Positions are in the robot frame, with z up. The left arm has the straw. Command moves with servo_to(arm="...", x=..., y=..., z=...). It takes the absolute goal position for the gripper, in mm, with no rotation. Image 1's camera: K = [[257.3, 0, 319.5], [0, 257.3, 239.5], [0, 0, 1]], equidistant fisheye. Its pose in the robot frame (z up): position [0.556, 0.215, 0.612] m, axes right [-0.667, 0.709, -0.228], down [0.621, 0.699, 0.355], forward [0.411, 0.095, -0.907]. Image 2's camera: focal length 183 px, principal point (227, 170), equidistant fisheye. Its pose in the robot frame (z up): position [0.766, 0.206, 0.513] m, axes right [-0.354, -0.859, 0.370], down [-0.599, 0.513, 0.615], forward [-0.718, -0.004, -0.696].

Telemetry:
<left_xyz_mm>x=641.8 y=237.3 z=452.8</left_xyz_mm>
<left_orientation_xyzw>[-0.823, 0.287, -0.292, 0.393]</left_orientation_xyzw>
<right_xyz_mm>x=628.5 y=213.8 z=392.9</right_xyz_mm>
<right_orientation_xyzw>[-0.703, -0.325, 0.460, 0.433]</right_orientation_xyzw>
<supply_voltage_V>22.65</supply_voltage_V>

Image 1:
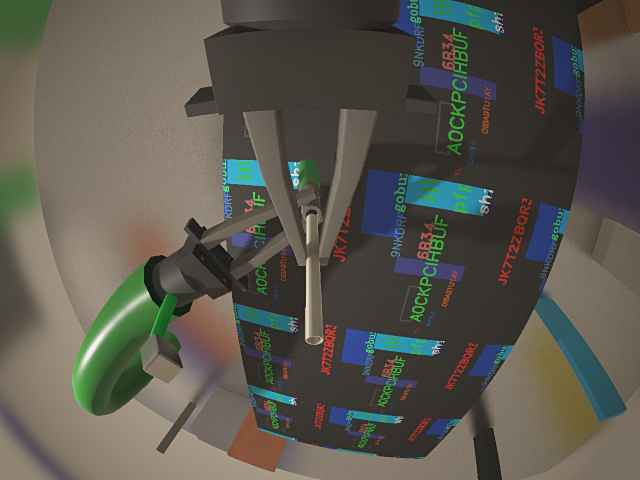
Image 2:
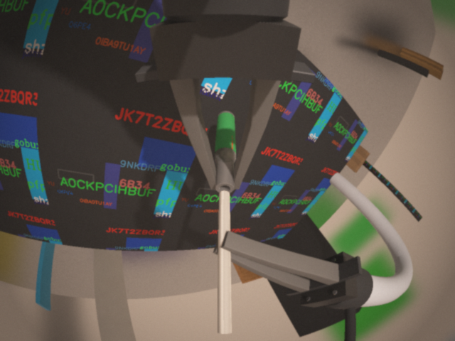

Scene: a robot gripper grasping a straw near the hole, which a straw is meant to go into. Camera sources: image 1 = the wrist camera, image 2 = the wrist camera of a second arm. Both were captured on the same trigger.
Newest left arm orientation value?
[-0.823, 0.287, -0.292, 0.393]
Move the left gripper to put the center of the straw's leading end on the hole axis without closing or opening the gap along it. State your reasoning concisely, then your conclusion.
Now at x=641.8 y=237.3 z=452.8
Move by x=-0.3 y=-0.3 z=0.1
x: 641.8 - 0.3 = 641.5
y: 237.3 - 0.3 = 237.0
z: 452.8 + 0.1 = 452.9
Answer: servo_to(arm="left", x=641.5, y=237.0, z=452.9)
